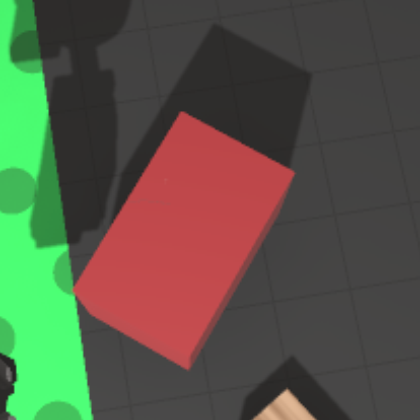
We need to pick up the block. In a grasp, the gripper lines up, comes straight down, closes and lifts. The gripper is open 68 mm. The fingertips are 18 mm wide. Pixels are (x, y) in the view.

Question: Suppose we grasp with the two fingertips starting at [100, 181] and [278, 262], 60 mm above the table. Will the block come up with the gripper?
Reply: No
